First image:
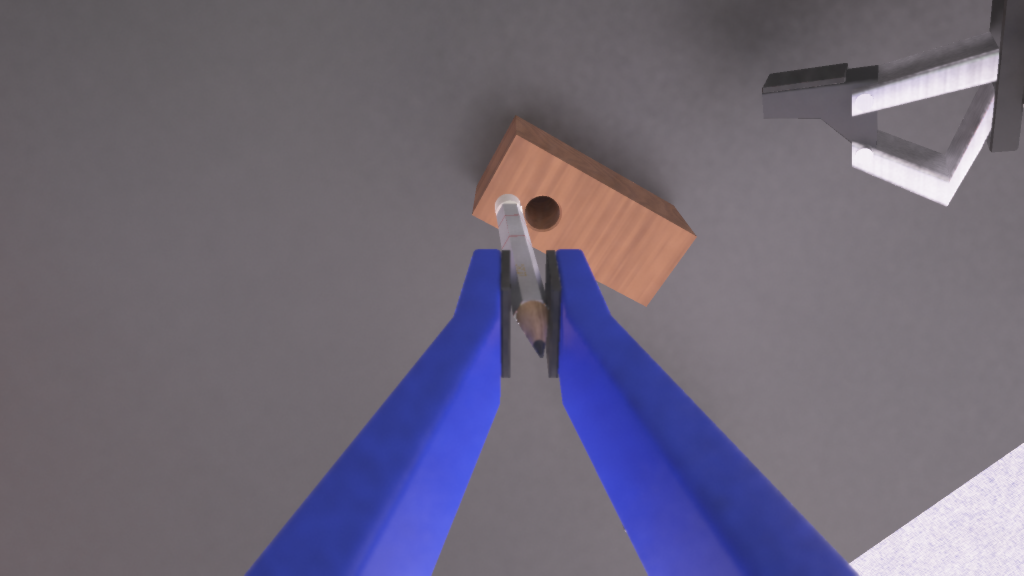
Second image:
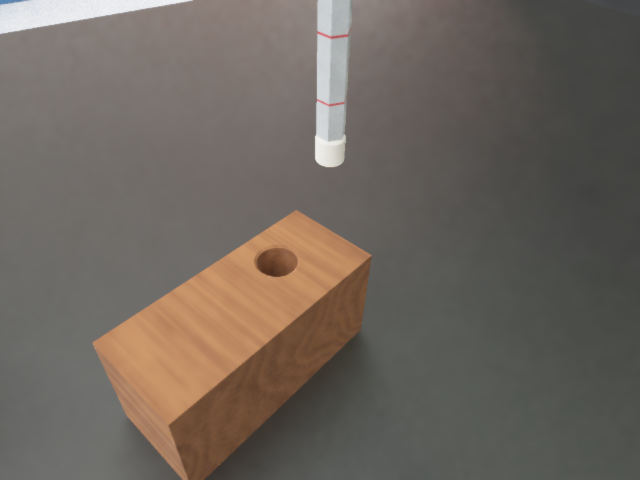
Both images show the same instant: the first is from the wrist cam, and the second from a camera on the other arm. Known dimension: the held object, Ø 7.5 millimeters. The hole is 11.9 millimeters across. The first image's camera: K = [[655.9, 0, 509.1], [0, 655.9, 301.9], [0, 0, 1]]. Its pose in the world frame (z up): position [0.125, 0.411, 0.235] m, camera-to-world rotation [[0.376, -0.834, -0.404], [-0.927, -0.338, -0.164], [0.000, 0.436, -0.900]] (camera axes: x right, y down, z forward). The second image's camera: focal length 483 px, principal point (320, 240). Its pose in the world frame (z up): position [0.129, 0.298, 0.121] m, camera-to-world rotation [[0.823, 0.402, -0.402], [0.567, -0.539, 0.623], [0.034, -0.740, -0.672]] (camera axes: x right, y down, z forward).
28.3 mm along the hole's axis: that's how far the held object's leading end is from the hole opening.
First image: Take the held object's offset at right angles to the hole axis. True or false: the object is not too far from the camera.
True
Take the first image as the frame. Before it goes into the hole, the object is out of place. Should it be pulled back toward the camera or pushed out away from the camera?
Pushed out
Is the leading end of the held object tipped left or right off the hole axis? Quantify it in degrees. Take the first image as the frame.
4° left
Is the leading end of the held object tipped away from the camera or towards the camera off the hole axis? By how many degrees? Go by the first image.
1° towards
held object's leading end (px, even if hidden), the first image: (507, 205)
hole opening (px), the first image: (542, 213)
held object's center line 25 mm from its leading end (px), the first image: (514, 235)
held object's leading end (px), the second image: (329, 161)
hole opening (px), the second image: (277, 260)
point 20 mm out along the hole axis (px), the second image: (275, 205)
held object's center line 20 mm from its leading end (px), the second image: (332, 91)
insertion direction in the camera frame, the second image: [-0.03, 0.74, 0.67]
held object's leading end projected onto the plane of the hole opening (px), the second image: (325, 240)
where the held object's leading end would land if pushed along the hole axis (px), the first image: (507, 179)
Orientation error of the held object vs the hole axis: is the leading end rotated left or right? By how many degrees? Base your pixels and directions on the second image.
1° right
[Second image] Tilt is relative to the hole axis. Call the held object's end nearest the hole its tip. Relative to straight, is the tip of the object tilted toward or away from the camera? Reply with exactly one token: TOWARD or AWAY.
AWAY
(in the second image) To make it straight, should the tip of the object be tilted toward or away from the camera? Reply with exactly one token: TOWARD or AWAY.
TOWARD
